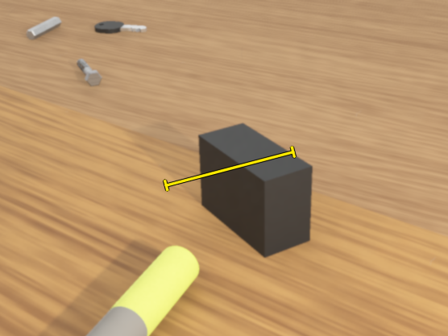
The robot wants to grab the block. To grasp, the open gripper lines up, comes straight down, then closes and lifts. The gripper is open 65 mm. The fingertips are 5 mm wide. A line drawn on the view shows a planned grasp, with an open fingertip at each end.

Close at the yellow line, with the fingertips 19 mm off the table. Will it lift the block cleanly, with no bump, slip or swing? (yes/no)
yes
